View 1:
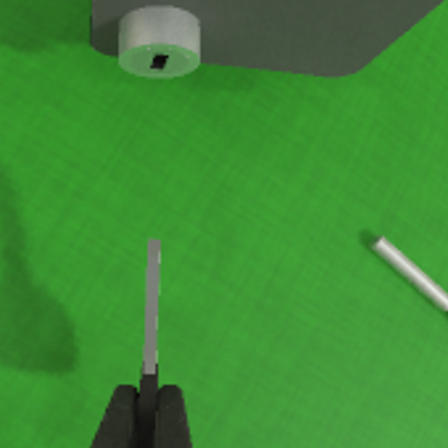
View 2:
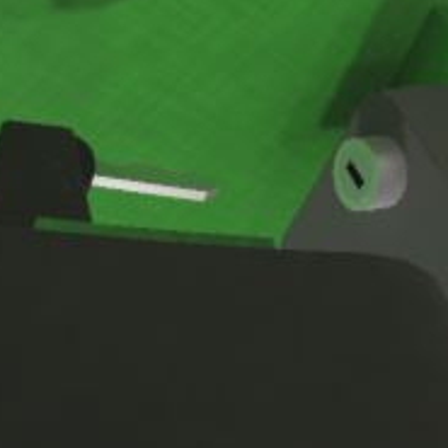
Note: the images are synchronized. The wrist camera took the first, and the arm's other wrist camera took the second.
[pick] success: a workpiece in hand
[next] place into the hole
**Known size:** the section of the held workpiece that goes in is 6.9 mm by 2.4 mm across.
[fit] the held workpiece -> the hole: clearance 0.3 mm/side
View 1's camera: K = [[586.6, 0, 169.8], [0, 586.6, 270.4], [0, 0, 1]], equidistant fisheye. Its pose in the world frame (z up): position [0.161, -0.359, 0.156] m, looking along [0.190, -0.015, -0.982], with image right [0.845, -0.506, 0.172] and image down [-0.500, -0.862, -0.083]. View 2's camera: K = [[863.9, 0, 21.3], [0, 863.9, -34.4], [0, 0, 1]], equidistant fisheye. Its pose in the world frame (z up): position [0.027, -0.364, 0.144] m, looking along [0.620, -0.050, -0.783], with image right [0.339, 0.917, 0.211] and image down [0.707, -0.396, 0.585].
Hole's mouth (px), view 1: (159, 61)
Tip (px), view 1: (154, 238)
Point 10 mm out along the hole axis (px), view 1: (158, 105)
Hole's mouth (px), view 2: (355, 174)
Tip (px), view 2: (216, 188)
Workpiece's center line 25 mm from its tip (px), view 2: (102, 171)
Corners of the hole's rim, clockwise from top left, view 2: (350, 158), (364, 182), (359, 190), (345, 167)
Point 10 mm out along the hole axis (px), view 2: (321, 178)
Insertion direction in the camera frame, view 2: [0.96, 0.02, 0.28]
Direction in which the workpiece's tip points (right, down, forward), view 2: [0.98, 0.18, 0.04]
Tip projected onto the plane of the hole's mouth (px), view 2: (356, 172)
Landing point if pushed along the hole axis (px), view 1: (156, 61)
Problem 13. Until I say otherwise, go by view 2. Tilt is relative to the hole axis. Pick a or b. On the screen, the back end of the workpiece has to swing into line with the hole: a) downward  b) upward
a
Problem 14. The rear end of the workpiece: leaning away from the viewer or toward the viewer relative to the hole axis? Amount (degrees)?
Away, 10 deg
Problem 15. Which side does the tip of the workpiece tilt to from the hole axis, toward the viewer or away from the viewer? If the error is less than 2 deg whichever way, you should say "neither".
Toward
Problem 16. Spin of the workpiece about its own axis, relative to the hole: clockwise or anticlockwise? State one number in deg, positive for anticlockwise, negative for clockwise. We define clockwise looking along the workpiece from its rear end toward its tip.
+10
